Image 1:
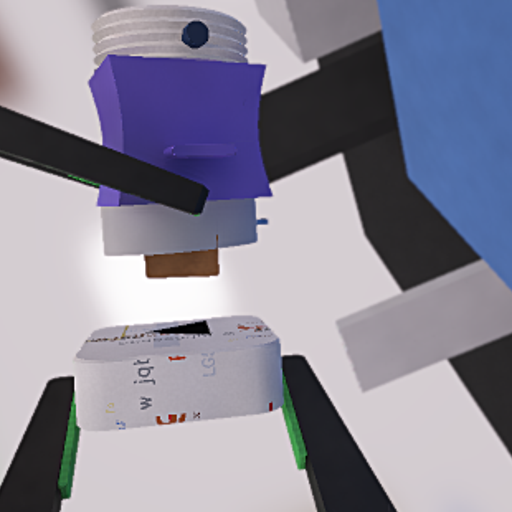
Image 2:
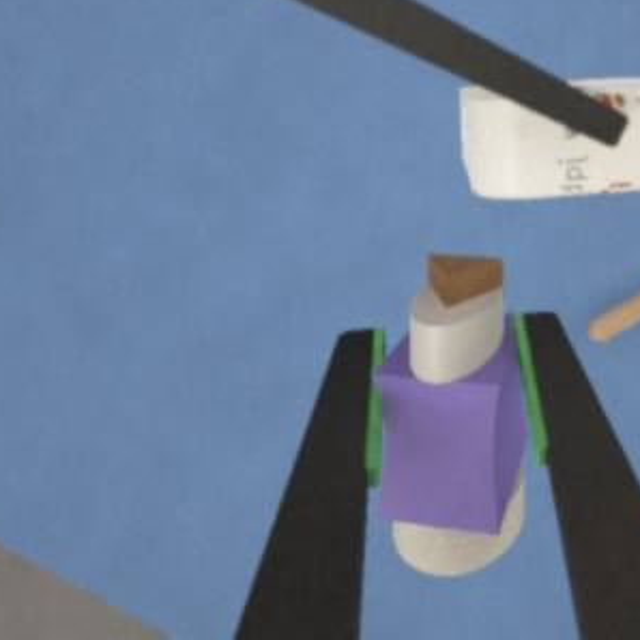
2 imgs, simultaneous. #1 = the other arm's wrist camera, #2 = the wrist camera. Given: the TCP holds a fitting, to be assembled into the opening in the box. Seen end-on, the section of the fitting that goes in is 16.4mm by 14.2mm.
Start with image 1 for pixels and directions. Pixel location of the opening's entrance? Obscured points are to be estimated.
(187, 328)
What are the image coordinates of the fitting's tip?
(186, 274)
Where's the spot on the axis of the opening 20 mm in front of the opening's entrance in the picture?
(182, 258)
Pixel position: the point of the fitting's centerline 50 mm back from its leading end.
(172, 49)
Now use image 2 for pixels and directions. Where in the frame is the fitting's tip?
(459, 262)
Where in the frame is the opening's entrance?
(598, 163)
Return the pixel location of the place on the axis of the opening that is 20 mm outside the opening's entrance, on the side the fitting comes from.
(601, 258)
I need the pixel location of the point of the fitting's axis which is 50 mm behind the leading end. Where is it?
(460, 494)
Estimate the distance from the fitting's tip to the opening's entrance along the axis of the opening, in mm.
18.1 mm
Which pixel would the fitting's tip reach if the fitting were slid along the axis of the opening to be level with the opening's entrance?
(453, 173)
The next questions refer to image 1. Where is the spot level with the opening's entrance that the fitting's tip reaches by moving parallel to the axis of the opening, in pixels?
(191, 354)
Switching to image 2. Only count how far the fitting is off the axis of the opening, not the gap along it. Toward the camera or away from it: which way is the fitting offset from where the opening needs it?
Toward
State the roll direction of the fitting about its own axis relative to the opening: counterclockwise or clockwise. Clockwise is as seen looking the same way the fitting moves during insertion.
counterclockwise
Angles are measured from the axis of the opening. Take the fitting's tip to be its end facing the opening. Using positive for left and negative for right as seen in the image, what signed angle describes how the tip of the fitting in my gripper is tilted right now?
-3.2°
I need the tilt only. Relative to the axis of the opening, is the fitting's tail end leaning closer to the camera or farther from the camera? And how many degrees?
closer, 0.4°
